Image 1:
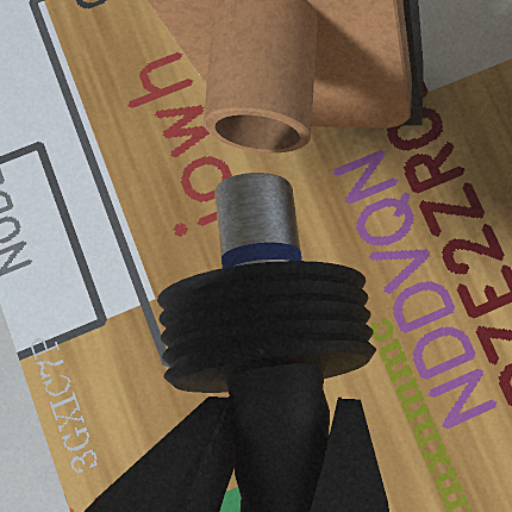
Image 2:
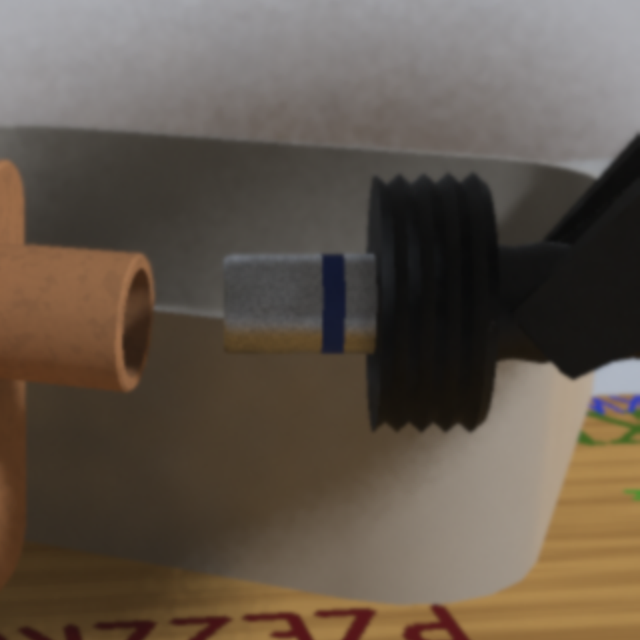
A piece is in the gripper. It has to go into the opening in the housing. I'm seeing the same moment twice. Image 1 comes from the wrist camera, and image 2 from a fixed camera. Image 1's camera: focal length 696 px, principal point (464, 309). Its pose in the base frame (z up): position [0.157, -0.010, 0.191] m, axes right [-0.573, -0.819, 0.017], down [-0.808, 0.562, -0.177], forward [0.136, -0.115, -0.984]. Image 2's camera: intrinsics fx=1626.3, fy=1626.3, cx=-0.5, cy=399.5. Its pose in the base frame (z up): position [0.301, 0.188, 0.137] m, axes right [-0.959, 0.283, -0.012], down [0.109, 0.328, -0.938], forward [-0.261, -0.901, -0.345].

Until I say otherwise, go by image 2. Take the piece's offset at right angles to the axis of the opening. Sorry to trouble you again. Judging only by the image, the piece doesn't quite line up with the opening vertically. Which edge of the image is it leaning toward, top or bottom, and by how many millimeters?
Top, 3.5 mm
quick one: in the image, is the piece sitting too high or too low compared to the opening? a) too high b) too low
a
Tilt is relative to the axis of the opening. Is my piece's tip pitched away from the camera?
No.
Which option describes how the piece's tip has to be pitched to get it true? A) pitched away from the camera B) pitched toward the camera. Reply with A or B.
A
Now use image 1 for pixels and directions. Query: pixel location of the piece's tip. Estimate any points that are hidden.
(253, 188)
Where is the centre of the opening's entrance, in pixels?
(258, 133)
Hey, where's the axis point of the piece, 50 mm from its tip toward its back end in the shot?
(287, 473)
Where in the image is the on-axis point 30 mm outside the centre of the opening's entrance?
(246, 292)
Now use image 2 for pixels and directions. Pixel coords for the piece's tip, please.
(224, 304)
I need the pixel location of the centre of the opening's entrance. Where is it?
(137, 323)
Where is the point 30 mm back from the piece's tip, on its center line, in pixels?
(454, 303)
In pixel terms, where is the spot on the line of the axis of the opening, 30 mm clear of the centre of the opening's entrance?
(358, 343)
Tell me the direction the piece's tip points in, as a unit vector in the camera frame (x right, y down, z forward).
[-0.99, 0.00, 0.16]
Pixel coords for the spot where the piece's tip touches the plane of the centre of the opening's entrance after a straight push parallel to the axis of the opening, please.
(139, 297)
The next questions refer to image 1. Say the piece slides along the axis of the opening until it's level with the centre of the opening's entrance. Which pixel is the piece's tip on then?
(258, 125)
